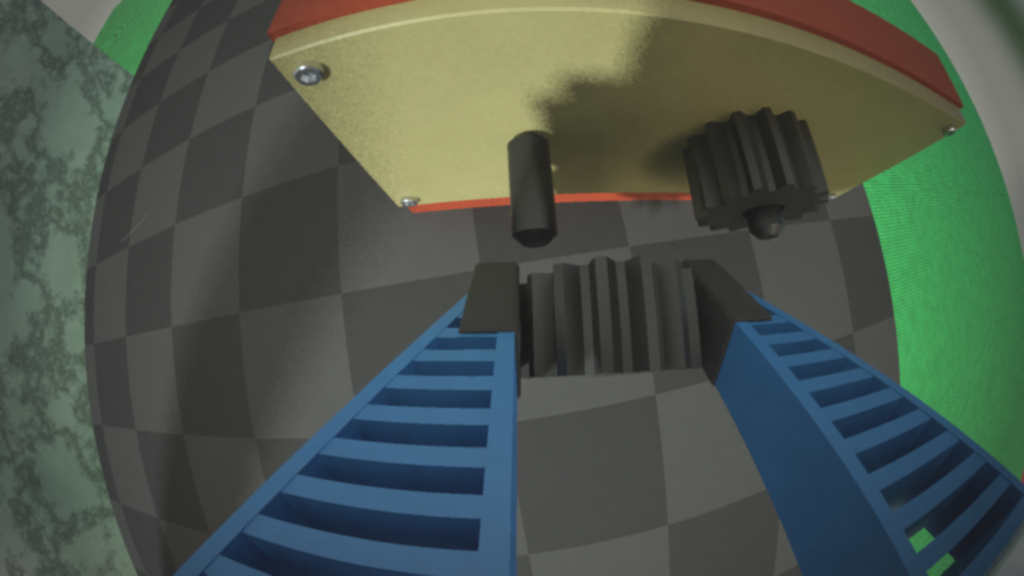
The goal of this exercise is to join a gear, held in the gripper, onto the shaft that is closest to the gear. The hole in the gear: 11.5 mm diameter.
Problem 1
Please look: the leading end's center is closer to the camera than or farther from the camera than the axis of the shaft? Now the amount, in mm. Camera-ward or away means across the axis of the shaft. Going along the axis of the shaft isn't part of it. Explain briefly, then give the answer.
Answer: Leading end at (606, 284), shaft at (535, 244)
Gap along the axis ≈ 8.9 mm
Pushed straight on, it lands at (602, 242)
Its miss has a component of 4.0 px farther from the camera
Scale that way ≈ 1.21 px/mm
Offset = 4.0 / 1.21 = 3.3 mm
So: 3.3 mm farther
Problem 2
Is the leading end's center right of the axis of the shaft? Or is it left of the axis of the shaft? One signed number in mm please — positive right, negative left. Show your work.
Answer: Leading end at (606, 284), shaft at (535, 244)
Gap along the axis ≈ 8.9 mm
Pushed straight on, it lands at (602, 242)
Its miss has a component of 66.8 px right
Scale that way ≈ 4.83 px/mm
Offset = 66.8 / 4.83 = 13.8 mm
So: 13.8
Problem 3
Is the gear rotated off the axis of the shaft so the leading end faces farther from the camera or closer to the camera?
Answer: farther
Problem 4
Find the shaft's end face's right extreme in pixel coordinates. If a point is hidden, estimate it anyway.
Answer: (548, 243)
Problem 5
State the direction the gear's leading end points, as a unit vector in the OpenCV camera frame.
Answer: [-0.02, -0.97, 0.25]
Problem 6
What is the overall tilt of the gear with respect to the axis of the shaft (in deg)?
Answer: 7
